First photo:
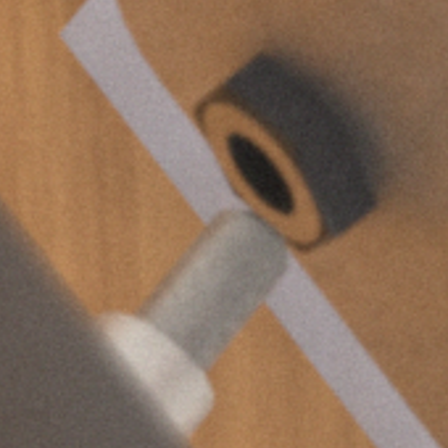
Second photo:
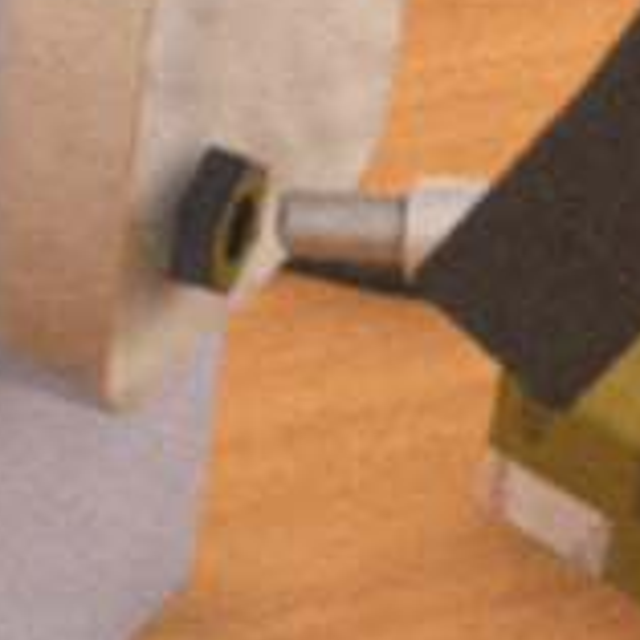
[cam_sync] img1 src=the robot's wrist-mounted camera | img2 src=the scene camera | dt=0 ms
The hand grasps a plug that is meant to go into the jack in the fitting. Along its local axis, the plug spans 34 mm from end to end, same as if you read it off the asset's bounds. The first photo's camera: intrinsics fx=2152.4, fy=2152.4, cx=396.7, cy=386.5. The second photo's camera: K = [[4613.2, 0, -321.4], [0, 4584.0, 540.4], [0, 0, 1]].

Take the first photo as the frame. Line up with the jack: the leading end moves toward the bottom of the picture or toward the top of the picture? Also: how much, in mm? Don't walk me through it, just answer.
2.7 mm up
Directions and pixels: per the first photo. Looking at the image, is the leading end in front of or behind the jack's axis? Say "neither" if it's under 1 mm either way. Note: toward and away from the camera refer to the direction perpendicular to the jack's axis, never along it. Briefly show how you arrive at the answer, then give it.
The first photo: leading end at (259, 233), jack at (261, 173)
The second photo: leading end at (280, 220), jack at (239, 227)
Let g be the gap along the axis, d the offset away from the first photo's camera, and s the offset downward in the first photo
s ≈ 2.7 mm
In the first photo it looks 2.3 mm out along the axis: 0.94 g + 0.35 d = 2.3
In the second photo it looks -1.5 mm across the axis (down is positive): 0.86 d - 0.51 s = -1.5
Solving: g = 2.5 mm, d = -0.1 mm
Answer: neither
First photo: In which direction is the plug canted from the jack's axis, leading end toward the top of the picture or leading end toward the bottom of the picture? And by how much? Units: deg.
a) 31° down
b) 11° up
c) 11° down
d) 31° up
b
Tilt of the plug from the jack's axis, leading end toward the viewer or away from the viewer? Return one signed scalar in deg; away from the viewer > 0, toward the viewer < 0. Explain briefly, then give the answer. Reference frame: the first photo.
If it were straight, the plug would be seen about 70° from end-on
It's seen about 63° from end-on
Its tail end leans 70 - 63 = 7° toward the viewer, so its leading end points away from the viewer
Answer: 7
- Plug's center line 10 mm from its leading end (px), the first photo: (163, 351)
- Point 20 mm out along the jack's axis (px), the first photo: (5, 373)
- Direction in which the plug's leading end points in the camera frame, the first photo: [0.53, -0.72, 0.44]
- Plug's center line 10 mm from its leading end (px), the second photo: (401, 228)
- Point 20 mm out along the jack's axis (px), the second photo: (468, 294)
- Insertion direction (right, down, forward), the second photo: [-0.87, -0.30, 0.38]
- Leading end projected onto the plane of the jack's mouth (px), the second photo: (252, 212)
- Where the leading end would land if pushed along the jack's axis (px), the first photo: (289, 209)
